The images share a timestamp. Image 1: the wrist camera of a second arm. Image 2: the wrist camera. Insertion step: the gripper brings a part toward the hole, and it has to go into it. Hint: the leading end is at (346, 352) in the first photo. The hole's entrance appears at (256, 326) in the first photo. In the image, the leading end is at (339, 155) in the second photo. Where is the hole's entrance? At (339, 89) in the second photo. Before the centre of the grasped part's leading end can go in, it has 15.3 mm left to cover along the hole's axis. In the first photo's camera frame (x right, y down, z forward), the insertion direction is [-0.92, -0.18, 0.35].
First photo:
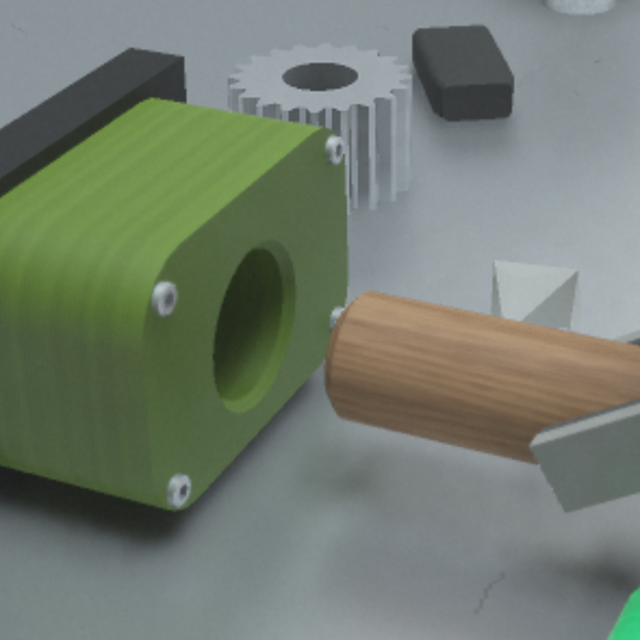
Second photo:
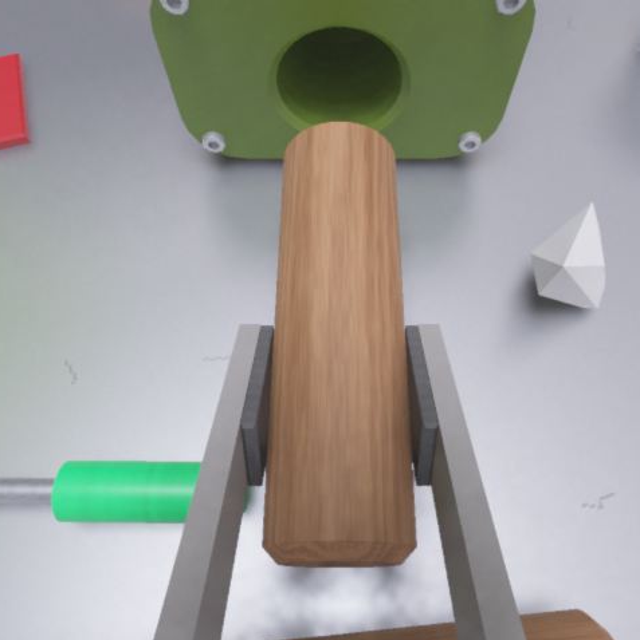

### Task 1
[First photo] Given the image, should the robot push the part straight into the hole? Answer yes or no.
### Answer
Yes. It's lined up and straight, so push it straight in.
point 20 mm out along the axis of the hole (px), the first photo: (375, 352)
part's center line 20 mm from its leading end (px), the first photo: (470, 380)
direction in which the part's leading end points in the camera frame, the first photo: [-0.92, -0.18, 0.35]
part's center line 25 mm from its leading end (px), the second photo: (339, 274)
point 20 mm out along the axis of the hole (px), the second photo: (339, 171)
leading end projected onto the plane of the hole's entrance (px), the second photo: (339, 94)
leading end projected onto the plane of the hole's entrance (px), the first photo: (256, 332)
